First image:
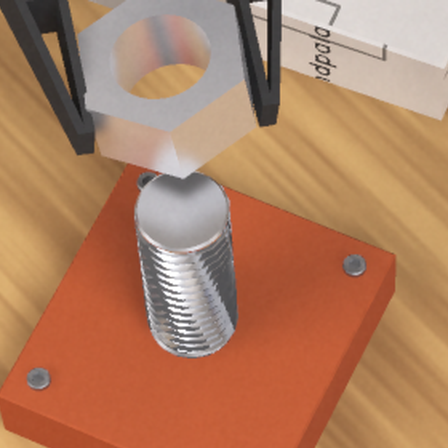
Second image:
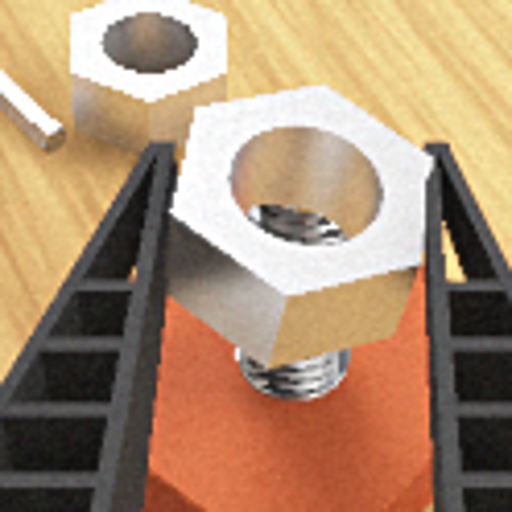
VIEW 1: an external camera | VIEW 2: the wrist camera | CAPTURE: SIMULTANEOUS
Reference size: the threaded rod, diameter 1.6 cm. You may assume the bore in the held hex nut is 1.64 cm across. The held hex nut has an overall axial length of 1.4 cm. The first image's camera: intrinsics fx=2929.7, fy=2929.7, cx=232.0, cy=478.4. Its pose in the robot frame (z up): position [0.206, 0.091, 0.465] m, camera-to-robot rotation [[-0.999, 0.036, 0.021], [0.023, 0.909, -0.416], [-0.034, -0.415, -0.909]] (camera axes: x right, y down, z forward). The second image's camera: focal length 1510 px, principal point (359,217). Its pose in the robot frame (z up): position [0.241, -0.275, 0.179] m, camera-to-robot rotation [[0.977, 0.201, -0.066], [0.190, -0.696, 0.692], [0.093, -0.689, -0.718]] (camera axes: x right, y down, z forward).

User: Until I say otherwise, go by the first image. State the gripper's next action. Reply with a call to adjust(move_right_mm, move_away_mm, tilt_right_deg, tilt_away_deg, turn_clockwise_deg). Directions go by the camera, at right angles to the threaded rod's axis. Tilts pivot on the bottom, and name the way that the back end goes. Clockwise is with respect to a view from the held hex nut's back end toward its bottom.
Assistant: adjust(-0.5, -18.4, 6, -4, 0)
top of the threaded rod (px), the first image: (181,209)
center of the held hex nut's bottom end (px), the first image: (174,105)
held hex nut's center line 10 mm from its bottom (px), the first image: (164,69)
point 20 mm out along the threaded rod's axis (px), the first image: (175,145)
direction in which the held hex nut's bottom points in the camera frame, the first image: [0.15, 0.46, 0.87]
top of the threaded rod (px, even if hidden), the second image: (312,162)
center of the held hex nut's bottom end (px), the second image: (286,261)
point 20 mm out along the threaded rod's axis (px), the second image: (325,33)
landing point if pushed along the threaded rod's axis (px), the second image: (285,273)
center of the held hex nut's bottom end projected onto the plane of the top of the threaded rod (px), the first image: (174,111)

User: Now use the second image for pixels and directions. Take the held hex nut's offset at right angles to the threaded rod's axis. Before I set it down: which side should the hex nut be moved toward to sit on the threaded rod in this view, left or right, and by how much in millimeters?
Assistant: Right, 2 millimeters

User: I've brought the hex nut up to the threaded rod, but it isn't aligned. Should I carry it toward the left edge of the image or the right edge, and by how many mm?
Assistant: The right edge, 2 mm
